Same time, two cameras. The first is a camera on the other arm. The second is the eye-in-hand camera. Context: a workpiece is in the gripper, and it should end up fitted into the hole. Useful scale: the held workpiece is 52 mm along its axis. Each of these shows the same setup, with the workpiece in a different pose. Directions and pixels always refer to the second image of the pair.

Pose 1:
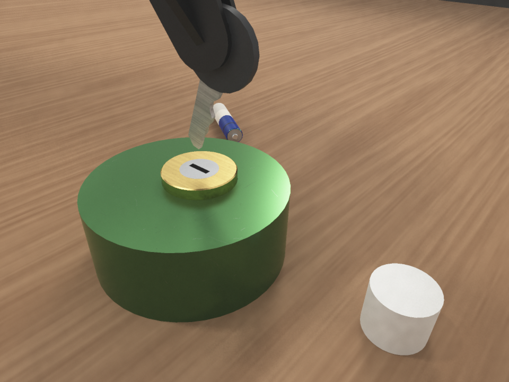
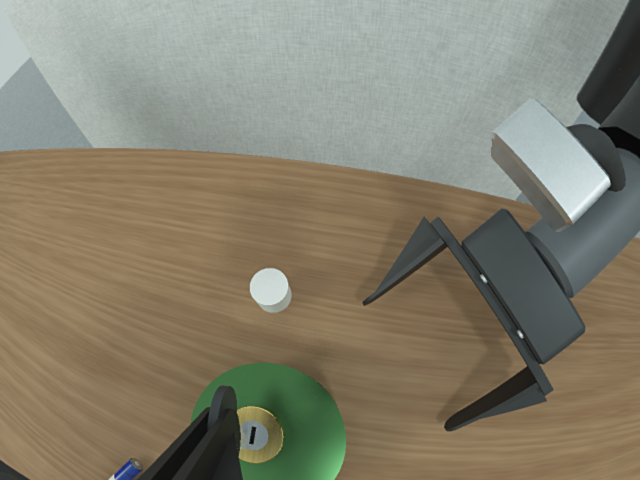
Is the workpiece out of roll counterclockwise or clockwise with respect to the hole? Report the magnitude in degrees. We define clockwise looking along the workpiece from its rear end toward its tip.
6.6 degrees counterclockwise
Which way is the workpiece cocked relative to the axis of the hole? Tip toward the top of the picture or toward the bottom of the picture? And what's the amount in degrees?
19.6 degrees down
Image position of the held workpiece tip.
[244, 440]
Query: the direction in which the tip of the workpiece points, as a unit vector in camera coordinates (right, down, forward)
[-0.04, 0.71, 0.70]
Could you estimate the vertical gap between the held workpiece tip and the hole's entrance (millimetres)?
8.2

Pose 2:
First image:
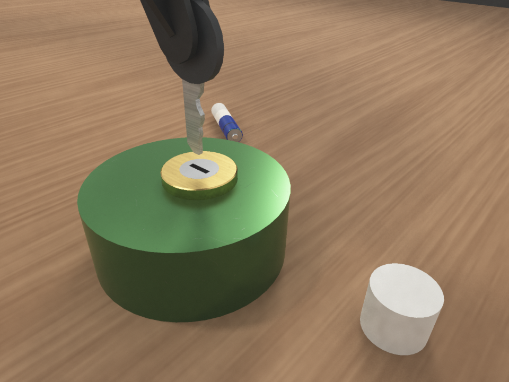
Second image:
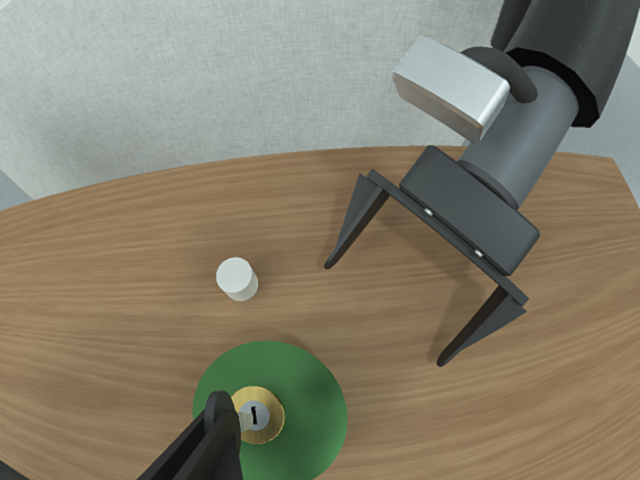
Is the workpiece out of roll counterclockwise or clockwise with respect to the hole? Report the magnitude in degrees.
0.0 degrees
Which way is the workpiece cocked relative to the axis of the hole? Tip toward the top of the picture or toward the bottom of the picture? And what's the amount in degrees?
0.0 degrees
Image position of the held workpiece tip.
[250, 416]
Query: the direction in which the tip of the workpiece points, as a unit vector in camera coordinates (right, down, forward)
[0.02, 0.44, 0.90]
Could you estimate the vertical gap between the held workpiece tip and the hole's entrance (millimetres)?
6.6
